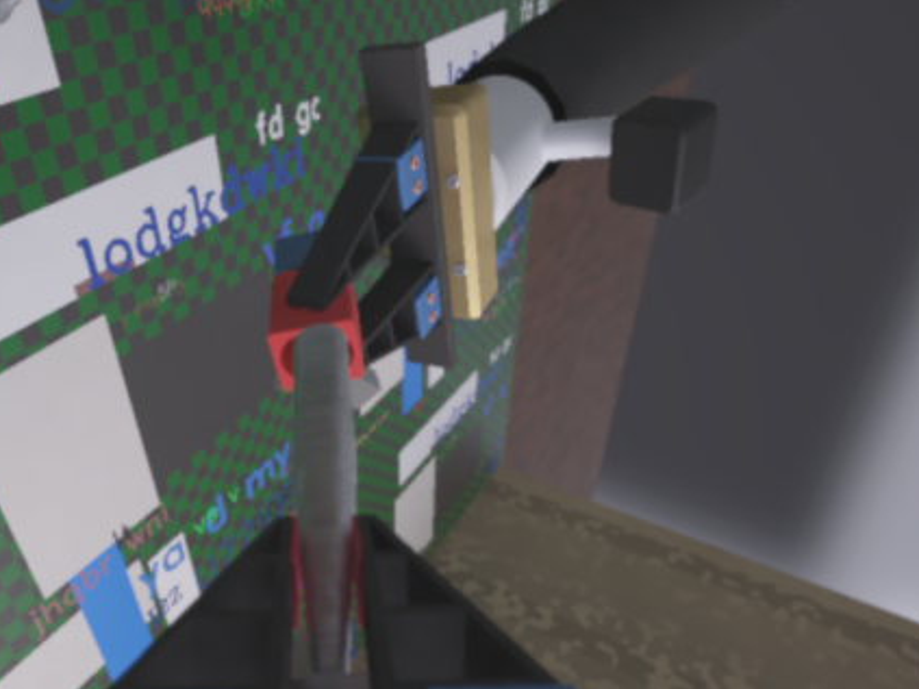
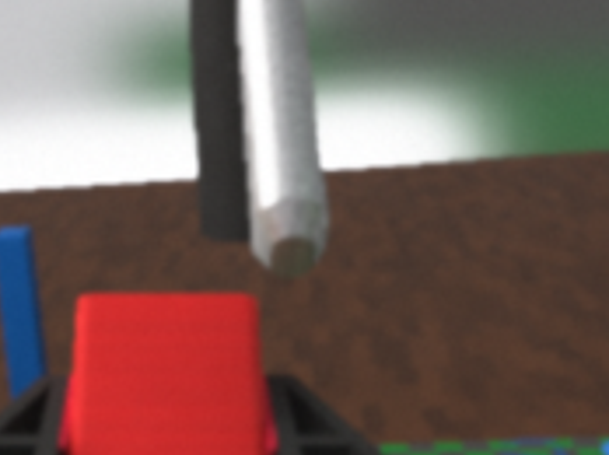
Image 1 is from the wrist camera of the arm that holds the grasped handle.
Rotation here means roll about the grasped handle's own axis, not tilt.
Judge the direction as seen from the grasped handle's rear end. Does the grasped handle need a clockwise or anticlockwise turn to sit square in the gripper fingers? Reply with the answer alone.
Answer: clockwise

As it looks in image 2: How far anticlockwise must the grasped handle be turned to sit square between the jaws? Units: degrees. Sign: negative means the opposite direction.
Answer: 10

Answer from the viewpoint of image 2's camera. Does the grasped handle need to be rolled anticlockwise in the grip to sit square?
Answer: yes

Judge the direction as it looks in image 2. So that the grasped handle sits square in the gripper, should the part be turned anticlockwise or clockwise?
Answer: anticlockwise
